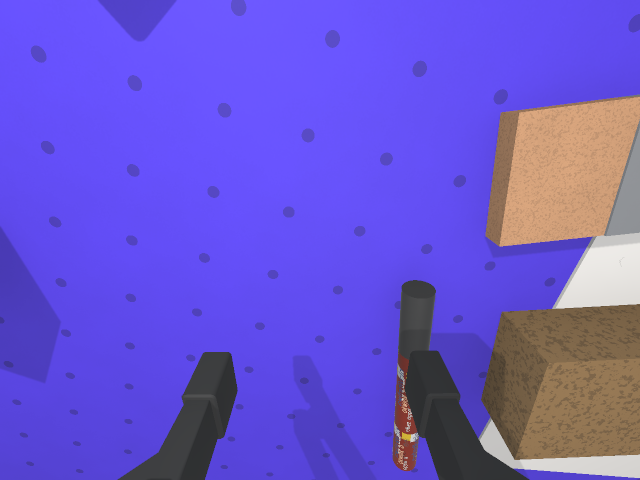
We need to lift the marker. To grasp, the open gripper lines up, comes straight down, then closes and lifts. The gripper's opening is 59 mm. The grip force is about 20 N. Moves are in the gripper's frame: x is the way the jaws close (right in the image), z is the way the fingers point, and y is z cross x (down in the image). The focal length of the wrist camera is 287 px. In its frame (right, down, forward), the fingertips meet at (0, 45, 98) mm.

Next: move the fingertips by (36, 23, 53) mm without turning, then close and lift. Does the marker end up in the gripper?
Yes.

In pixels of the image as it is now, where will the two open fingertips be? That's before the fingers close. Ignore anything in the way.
(332, 321) and (440, 321)
